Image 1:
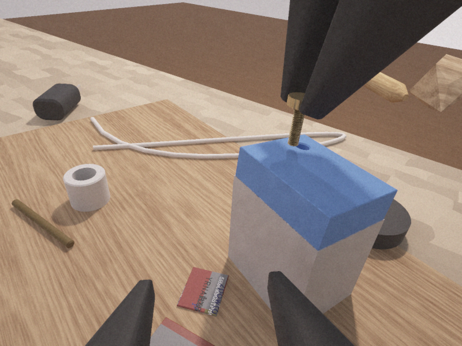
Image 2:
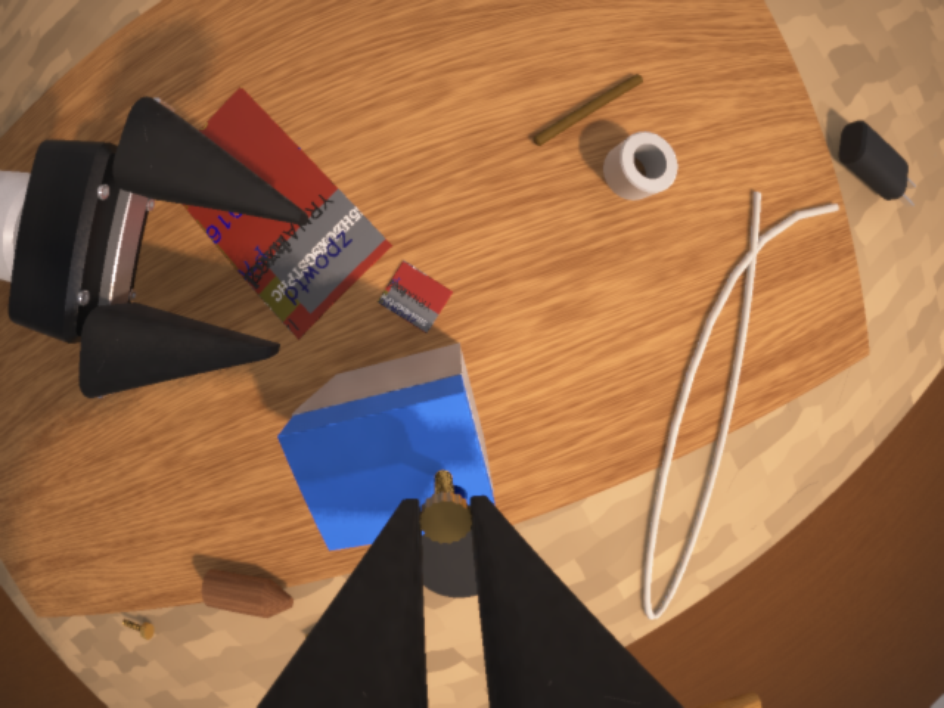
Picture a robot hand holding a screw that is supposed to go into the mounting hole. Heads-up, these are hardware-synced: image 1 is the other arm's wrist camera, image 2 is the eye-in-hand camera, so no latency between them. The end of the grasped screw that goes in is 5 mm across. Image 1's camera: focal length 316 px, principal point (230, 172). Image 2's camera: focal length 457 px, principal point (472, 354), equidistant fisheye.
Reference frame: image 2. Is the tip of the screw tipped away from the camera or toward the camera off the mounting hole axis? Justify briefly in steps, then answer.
If it were straight, the screw would be seen about 30° from end-on
It's seen about 28° from end-on
Its rear end leans 30 - 28 = 2° toward the camera, so its tip points away from the camera
Answer: Away
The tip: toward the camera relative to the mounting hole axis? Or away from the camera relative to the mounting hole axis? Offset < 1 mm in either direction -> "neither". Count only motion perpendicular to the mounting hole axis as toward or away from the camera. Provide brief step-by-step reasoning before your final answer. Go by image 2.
Image 2: tip at (443, 477), mounting hole at (454, 496)
Image 1: tip at (292, 144), mounting hole at (302, 146)
Let g be the gap along the axis, d the offset away from image 2's camera, and s the offset to the right in image 2
s ≈ -2.8 mm
In image 2 it looks -5.1 mm out along the axis: 0.54 g + 0.84 d + 0.02 s = -5.1
In image 1 it looks -0.2 mm out along the axis: 0.91 g + 0.25 d + 0.33 s = -0.2
Solving: g = 3.0 mm, d = -7.9 mm
Answer: Toward
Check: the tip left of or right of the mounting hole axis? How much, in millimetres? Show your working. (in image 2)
Tip at (443, 477), mounting hole at (454, 496)
Gap along the axis ≈ 2.9 mm
Pushed straight in, it lands at (443, 472)
Its miss has a component of 10.0 px left
Scale that way ≈ 3.61 px/mm
Offset = 10.0 / 3.61 = 2.8 mm
Answer: Left, 2.8 mm
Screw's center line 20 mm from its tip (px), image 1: (301, 101)
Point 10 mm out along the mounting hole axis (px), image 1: (308, 126)
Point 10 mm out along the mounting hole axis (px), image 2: (455, 516)
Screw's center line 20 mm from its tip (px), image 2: (445, 517)
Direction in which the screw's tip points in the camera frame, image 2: [-0.08, -0.22, 0.97]
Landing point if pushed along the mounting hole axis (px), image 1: (291, 149)
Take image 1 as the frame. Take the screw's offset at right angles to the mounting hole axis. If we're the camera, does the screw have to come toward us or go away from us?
away from us
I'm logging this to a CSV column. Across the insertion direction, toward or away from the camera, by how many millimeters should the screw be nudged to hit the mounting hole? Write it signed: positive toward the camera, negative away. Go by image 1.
-6.9
